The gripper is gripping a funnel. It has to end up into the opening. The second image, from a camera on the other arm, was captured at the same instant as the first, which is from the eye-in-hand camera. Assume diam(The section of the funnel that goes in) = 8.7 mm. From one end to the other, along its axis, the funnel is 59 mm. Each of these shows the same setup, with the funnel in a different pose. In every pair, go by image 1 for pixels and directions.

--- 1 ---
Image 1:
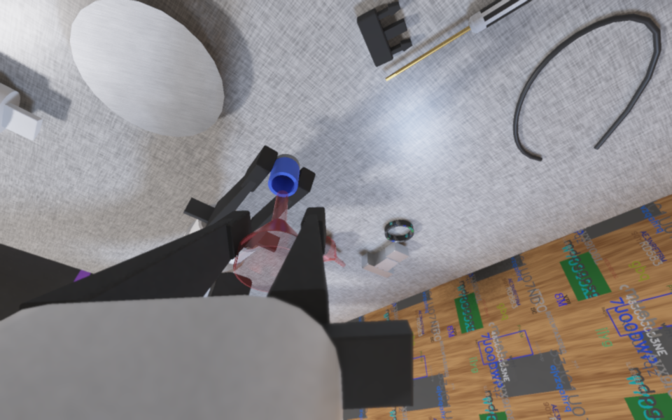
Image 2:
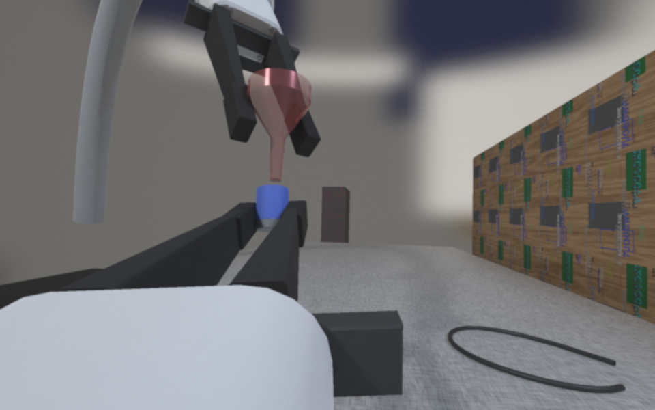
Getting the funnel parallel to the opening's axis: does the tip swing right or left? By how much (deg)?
right, 2 deg

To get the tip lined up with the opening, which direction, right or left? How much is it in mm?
left, 0.9 mm

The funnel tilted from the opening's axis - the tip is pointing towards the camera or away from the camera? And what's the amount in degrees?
towards, 5 deg
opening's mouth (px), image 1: (282, 184)
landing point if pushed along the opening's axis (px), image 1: (283, 191)
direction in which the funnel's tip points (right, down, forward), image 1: [-0.04, -0.68, 0.73]

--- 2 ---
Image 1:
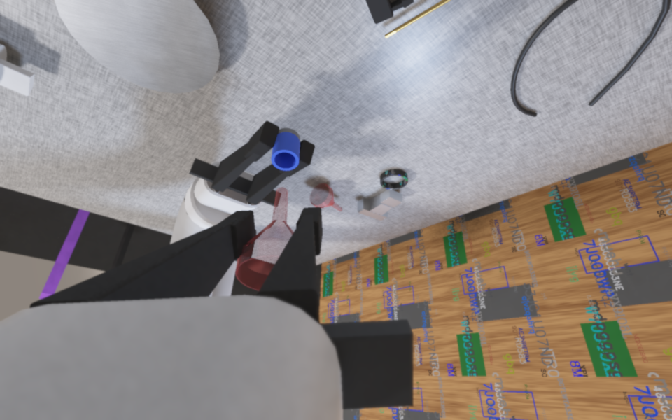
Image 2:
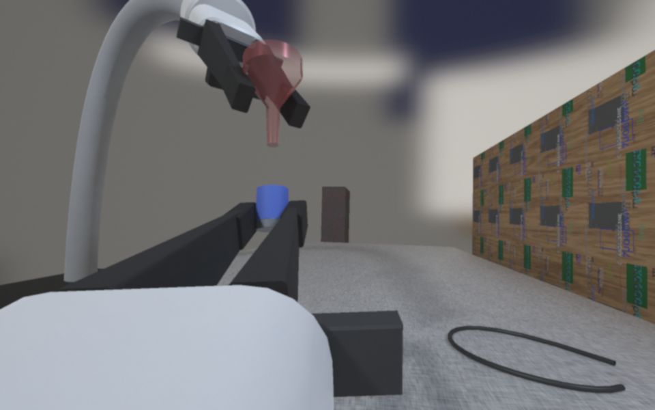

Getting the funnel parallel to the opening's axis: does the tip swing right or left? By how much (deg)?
0 deg

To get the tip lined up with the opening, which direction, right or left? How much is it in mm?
0.0 mm

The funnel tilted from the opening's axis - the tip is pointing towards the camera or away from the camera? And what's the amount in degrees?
0 deg
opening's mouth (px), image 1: (285, 160)
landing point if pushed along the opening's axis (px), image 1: (285, 160)
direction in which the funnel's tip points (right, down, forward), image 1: [-0.04, -0.77, 0.64]
